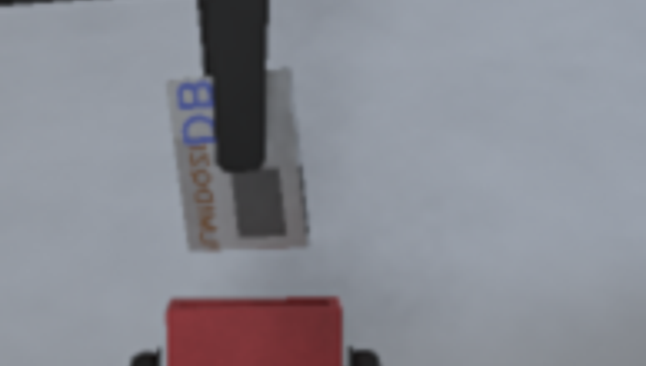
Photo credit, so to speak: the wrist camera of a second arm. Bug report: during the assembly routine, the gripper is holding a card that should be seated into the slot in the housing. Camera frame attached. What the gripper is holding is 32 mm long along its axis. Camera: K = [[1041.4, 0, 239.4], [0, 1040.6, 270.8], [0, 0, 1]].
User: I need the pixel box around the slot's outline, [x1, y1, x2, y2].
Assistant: [178, 299, 329, 307]

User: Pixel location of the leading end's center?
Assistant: [248, 248]

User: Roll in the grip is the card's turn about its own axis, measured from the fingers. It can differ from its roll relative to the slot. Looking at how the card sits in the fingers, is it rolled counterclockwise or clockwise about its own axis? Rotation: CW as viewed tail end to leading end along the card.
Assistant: Clockwise

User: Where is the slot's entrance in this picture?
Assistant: [254, 303]

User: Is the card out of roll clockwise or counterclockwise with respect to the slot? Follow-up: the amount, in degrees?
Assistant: 23.0° clockwise

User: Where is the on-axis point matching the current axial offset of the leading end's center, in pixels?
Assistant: [253, 263]

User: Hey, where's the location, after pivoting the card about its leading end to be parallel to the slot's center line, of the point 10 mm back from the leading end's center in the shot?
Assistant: [247, 195]

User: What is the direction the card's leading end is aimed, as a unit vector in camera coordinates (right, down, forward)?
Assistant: [0.12, 0.97, 0.23]

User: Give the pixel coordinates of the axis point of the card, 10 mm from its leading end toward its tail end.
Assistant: [241, 195]

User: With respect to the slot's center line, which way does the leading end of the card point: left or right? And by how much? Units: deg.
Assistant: 6.0° right

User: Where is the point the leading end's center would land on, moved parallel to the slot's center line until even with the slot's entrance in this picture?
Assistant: [248, 285]

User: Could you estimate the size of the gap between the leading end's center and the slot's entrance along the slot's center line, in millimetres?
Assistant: 7

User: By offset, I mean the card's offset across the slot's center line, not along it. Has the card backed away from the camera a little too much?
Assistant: Yes

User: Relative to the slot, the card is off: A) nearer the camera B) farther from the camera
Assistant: B

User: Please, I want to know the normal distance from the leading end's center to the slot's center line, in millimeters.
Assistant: 13
